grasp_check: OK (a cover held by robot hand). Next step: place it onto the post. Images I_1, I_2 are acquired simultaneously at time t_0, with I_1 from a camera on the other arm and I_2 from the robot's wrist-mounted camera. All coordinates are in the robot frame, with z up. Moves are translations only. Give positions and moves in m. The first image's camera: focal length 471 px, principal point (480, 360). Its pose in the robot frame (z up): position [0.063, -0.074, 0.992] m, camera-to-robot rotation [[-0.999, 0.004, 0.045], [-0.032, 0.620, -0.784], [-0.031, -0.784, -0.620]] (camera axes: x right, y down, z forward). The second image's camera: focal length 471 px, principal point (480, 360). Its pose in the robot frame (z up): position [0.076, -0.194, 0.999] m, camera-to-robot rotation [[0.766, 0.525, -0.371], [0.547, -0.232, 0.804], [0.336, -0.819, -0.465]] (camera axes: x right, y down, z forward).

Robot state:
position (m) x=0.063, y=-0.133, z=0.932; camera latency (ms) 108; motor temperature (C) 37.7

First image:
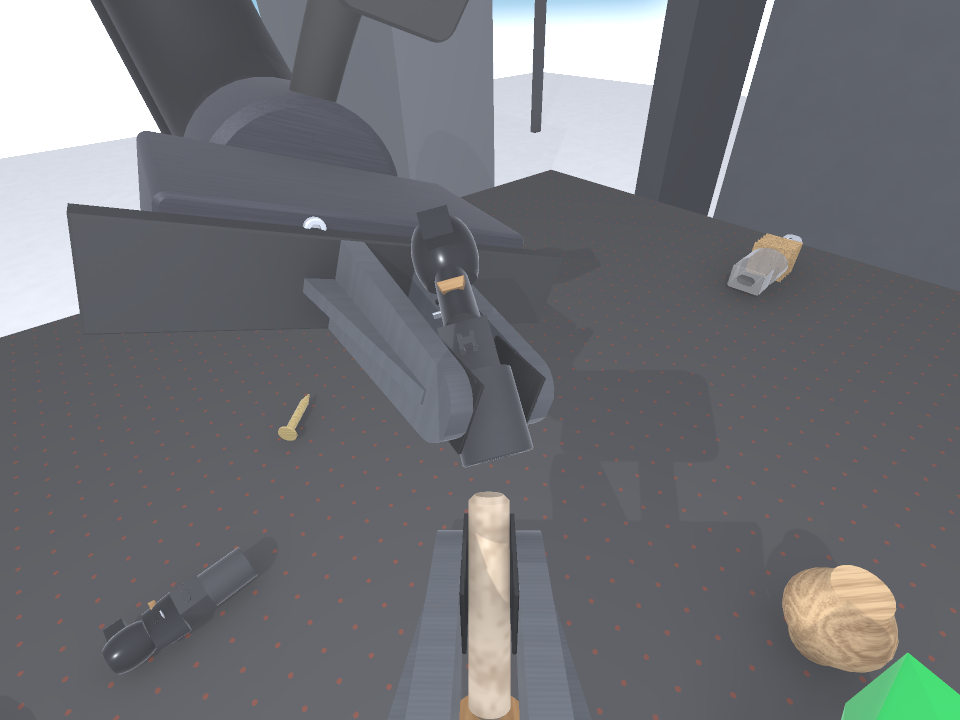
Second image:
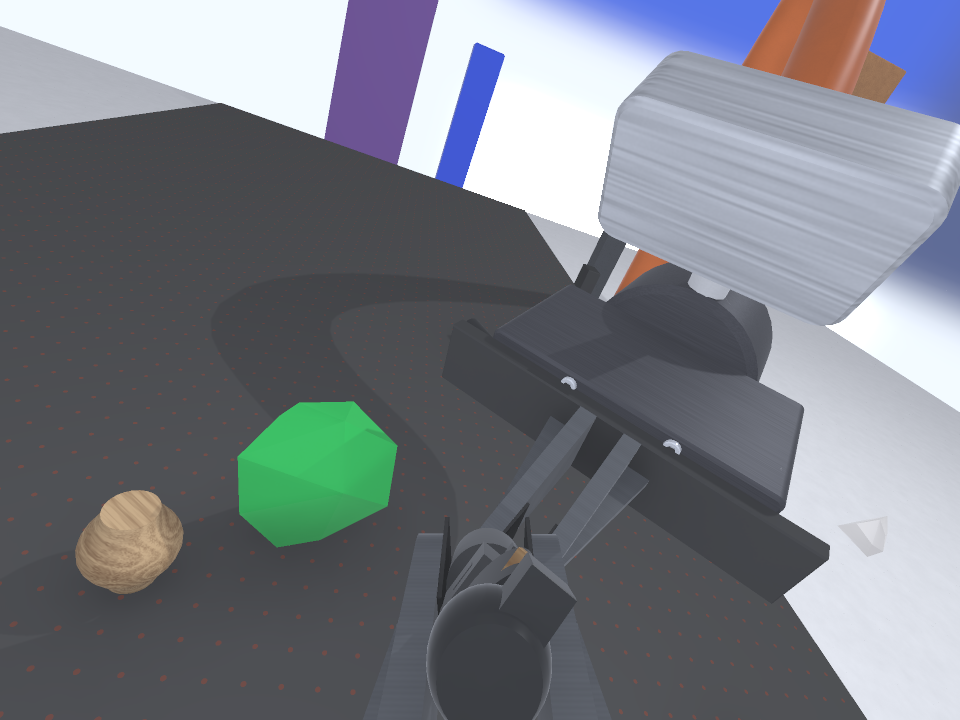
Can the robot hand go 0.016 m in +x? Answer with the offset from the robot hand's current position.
x=0.016, y=0.000, z=0.000
